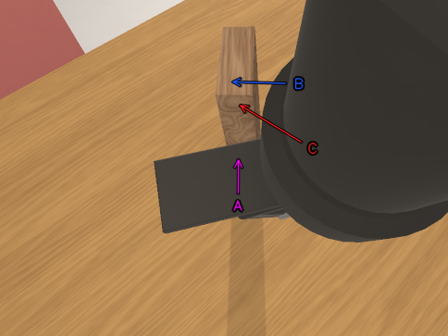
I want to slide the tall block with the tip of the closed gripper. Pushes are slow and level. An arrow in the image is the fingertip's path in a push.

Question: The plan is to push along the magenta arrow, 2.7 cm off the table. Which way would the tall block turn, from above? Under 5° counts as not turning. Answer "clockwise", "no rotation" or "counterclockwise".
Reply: no rotation
